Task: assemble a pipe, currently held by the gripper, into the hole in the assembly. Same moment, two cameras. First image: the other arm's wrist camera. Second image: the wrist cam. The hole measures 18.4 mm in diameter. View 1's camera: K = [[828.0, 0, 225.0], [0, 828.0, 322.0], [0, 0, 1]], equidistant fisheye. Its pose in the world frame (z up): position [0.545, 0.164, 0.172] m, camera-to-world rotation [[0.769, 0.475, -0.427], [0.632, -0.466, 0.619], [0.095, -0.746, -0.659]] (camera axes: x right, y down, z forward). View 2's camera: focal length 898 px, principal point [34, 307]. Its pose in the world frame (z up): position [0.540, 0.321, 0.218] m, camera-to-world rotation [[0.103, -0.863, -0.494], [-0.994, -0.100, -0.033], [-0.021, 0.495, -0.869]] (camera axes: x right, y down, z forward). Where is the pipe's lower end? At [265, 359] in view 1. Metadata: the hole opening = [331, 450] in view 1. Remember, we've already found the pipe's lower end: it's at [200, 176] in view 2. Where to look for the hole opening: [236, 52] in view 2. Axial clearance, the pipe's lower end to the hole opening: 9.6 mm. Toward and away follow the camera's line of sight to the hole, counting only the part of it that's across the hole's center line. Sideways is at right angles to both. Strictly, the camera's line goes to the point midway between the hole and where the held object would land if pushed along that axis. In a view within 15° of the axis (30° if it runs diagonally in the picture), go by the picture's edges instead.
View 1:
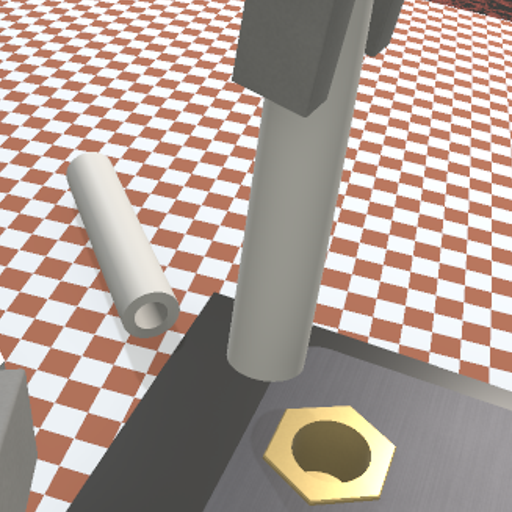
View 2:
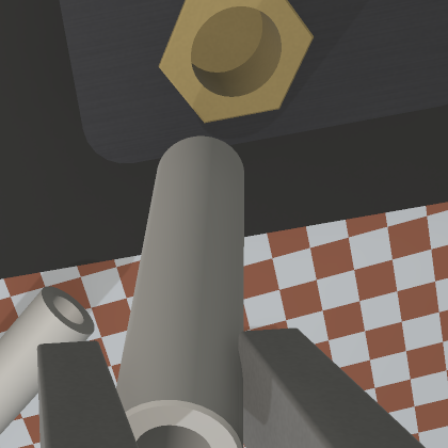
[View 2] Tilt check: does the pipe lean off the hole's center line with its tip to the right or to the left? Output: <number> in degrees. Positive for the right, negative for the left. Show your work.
Tip at [200, 176]
50 mm back along its center line: [187, 310]
If it were straight, that would be at [244, 292]
The difference has a component of 59.3 px to the left
At about 6.29 px/mm, that's 59.3 / 6.29 = 9.4 mm
Its back end leans asin(9.4 / 50) = 11° that way, so its tip points to the right
So: +11
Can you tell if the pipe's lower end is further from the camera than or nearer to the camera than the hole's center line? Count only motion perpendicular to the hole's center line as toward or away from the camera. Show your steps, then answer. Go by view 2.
View 2: tip at [200, 176], hole at [236, 52]
View 1: tip at [265, 359], hole at [331, 450]
Let g be the gap along the axis, d the offset away from view 2's camera, and s the offset to the right in view 2
s ≈ -17.5 mm
In view 2 it looks 16.0 mm out along the axis: 0.3 g + 0.94 d + 0.14 s = 16.0
In view 1 it looks 15.9 mm out along the axis: 0.66 g - 0.19 d - 0.72 s = 15.9
Solving: g = 9.8 mm, d = 16.5 mm
So: further
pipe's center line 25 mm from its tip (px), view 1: [282, 262]
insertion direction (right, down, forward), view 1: [-0.10, 0.75, 0.66]
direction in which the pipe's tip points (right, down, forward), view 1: [-0.12, 0.85, 0.50]
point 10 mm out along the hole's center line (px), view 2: [245, 65]
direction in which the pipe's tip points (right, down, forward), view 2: [0.19, -0.55, 0.81]
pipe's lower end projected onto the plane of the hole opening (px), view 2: [193, 160]
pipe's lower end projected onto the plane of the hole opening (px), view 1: [260, 388]
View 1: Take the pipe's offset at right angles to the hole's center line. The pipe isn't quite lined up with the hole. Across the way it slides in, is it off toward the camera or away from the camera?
away
